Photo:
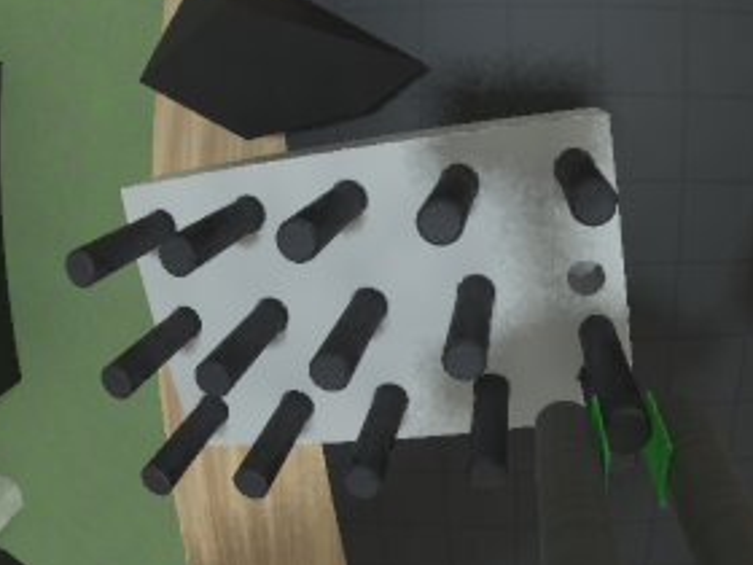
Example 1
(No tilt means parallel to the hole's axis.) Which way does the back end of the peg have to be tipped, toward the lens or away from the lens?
Away from the lens

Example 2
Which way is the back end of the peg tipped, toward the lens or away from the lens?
Toward the lens

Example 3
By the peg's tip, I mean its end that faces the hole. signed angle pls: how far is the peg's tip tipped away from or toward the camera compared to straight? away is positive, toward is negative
+5.9°

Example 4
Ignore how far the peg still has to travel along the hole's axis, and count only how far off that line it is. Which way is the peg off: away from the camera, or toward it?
away

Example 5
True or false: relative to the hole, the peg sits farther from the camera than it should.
True

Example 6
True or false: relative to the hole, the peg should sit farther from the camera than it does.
False
